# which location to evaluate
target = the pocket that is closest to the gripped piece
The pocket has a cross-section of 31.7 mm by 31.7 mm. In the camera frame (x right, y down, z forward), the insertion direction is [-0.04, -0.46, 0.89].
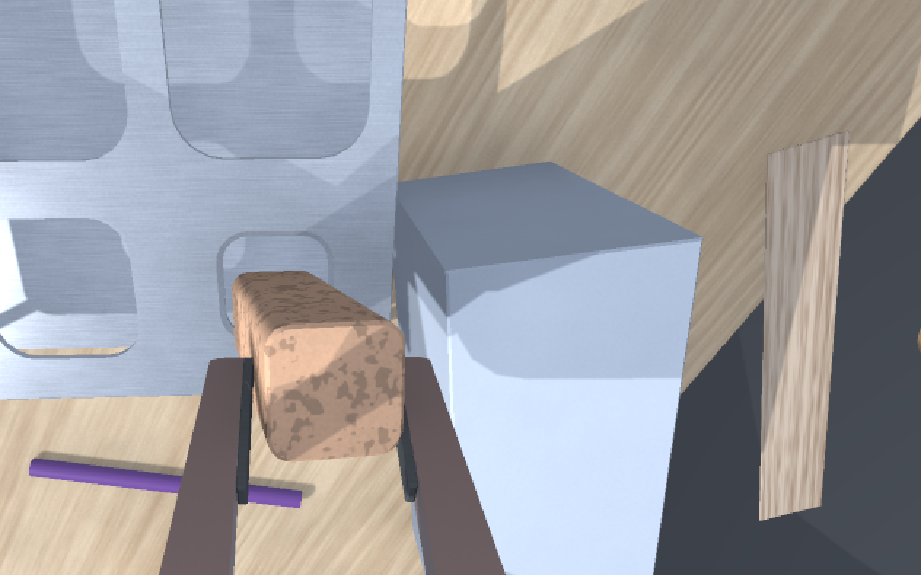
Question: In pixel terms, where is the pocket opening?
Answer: (276, 288)
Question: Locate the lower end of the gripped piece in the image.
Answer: (275, 313)
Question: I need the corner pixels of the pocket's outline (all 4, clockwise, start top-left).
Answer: (220, 238), (328, 236), (327, 335), (227, 337)
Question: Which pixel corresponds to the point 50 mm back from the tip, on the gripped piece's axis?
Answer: (303, 350)
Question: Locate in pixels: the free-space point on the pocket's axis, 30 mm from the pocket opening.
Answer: (274, 327)
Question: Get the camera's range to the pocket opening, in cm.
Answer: 20.6 cm
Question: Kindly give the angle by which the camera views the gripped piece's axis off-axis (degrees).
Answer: 12°
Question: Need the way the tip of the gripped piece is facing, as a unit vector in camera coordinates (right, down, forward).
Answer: [-0.19, -0.25, 0.95]
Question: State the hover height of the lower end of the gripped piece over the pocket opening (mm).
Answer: 9.2 mm
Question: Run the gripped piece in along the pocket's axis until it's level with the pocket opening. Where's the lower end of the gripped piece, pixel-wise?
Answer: (276, 302)
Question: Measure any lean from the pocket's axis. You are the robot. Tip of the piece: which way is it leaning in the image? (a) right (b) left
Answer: b
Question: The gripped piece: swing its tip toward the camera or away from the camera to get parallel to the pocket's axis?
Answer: Toward
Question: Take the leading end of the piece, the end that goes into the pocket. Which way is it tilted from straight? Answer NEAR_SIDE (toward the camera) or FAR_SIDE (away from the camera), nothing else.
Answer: FAR_SIDE
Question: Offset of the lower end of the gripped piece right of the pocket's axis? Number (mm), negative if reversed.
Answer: 0.2
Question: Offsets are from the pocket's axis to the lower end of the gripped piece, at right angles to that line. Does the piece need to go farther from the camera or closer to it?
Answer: Closer to the camera, by 4.5 mm.
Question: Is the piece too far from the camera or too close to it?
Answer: Too far from the camera, by 4.5 mm.
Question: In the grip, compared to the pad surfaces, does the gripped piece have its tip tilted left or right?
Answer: Left
